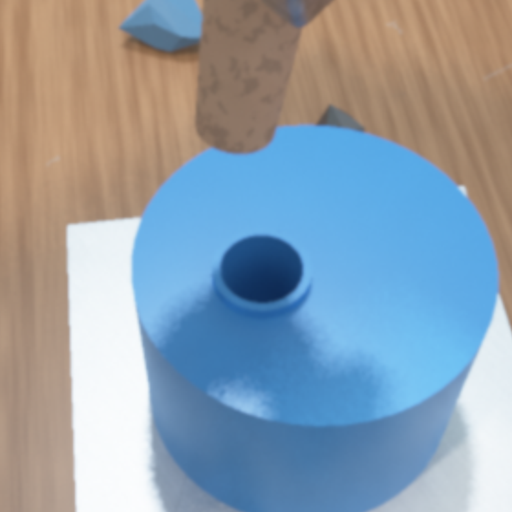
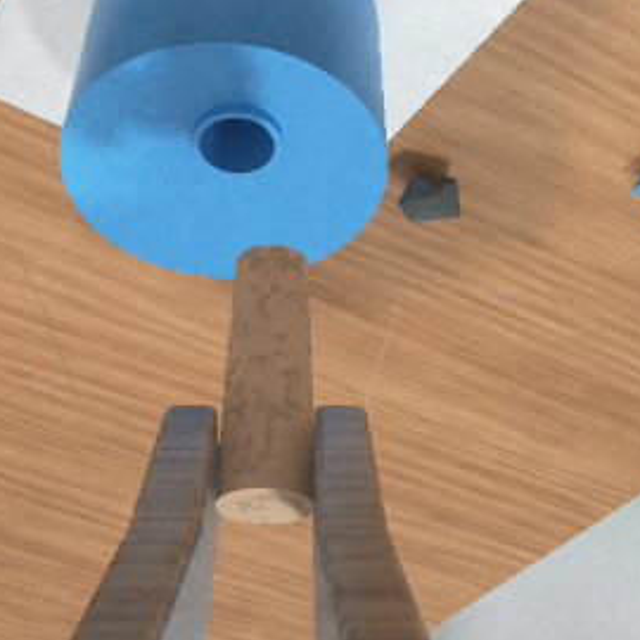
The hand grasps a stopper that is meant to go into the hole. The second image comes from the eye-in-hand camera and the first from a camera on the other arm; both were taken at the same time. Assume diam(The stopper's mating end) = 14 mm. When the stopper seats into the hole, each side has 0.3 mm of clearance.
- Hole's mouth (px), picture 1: (261, 268)
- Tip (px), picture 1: (235, 126)
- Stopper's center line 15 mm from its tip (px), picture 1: (248, 44)
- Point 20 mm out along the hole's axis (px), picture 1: (264, 194)
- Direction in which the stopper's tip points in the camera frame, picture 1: [-0.09, 0.62, 0.78]
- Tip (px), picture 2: (271, 264)
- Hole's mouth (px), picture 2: (237, 146)
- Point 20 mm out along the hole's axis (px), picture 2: (231, 224)
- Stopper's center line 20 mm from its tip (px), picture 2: (268, 371)
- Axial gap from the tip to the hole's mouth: 29.1 mm
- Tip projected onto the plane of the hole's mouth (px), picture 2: (276, 147)
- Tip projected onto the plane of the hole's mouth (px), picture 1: (234, 241)

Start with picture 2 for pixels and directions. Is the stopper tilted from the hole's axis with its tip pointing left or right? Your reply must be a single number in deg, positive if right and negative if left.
-0.8

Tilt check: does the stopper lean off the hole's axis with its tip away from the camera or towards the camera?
Towards

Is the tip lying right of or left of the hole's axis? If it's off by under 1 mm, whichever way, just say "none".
Right

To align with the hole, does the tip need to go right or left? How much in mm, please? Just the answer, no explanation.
7.5 mm left

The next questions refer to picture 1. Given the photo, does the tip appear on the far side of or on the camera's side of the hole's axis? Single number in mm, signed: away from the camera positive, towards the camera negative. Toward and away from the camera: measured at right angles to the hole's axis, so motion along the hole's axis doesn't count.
5.8

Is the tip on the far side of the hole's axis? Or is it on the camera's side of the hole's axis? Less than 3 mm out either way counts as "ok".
Far side

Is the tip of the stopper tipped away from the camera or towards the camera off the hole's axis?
Towards
